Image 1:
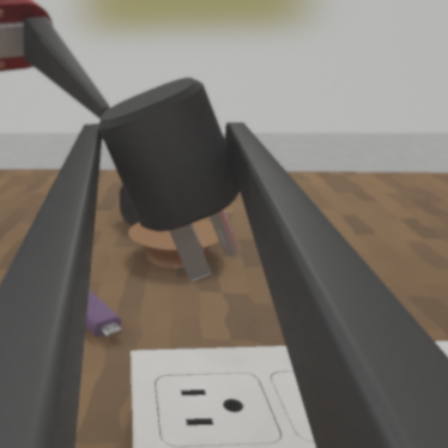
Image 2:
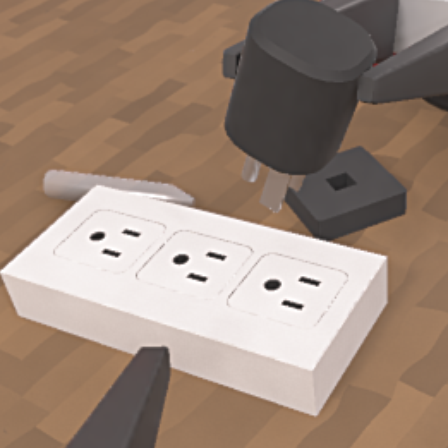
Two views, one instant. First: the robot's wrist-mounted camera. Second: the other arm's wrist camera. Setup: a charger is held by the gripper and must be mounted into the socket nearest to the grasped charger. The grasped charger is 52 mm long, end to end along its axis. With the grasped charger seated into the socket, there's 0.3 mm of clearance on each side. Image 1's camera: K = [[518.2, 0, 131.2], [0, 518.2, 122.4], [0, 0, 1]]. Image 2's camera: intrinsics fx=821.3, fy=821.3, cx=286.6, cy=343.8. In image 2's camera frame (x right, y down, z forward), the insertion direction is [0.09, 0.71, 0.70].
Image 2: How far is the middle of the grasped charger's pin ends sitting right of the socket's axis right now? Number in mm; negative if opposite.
-3.3
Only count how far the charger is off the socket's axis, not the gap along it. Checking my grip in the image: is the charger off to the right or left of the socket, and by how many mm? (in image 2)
Left, 3.3 mm
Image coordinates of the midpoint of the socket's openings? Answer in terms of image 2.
(287, 289)
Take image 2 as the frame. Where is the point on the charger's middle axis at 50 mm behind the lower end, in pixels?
(313, 40)
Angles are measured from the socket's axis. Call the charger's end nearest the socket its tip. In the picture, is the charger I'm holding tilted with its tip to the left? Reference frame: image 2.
Yes
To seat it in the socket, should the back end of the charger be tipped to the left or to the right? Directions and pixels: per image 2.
left
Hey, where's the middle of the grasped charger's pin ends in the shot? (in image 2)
(265, 187)
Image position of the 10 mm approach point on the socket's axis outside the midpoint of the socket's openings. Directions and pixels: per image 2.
(285, 266)
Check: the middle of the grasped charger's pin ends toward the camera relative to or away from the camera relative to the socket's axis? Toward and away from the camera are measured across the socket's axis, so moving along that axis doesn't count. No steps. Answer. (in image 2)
toward
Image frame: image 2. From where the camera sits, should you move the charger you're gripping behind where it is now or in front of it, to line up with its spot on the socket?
Behind
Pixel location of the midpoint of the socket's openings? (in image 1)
(213, 406)
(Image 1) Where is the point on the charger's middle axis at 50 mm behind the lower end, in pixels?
(150, 105)
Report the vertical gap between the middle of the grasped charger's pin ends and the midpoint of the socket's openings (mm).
43.4 mm
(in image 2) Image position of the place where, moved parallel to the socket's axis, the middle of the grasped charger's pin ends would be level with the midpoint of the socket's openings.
(278, 297)
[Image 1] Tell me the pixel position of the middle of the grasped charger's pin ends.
(214, 260)
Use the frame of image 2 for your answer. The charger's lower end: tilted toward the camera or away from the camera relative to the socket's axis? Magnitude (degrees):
away, 10°
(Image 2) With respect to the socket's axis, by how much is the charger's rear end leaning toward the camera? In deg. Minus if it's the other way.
10
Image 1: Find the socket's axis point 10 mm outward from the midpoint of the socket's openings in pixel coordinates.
(213, 375)
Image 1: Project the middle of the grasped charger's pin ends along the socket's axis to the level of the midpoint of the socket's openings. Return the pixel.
(213, 395)
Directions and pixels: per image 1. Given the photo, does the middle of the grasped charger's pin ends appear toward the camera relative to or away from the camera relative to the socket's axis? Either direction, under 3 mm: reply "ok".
away
